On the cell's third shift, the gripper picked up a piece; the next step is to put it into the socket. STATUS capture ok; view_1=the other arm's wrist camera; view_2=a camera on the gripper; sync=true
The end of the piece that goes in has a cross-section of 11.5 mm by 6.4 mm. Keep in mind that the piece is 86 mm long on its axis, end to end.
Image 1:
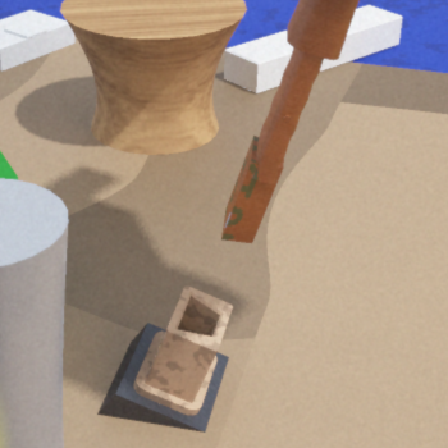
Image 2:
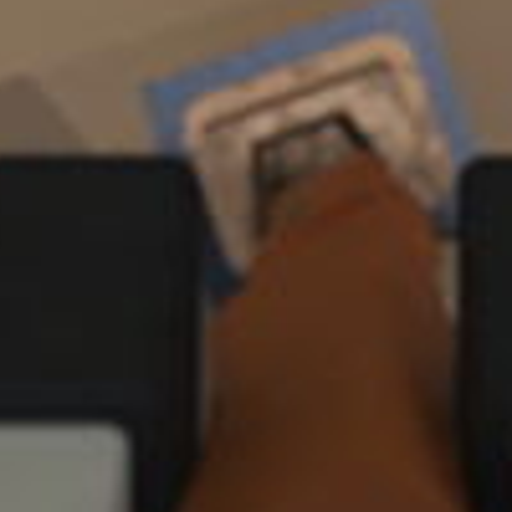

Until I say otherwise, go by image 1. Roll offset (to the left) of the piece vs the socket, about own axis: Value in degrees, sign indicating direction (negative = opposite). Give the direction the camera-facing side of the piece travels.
-7

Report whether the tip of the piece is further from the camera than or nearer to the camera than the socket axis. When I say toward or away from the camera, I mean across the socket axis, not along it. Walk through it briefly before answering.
Leading end at [238, 229], socket at [200, 317]
Gap along the axis ≈ 26.4 mm
Pushed straight in, it lands at [196, 323]
Its miss has a component of 7.5 px nearer to the camera
Scale that way ≈ 2.8 px/mm
Offset = 7.5 / 2.8 = 2.7 mm
So: Nearer
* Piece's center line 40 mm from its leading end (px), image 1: [308, 53]
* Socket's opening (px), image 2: [313, 172]
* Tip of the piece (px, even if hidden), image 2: [342, 211]
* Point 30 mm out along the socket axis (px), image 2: [303, 223]
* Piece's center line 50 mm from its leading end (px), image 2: [334, 384]
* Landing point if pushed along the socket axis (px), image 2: [346, 168]
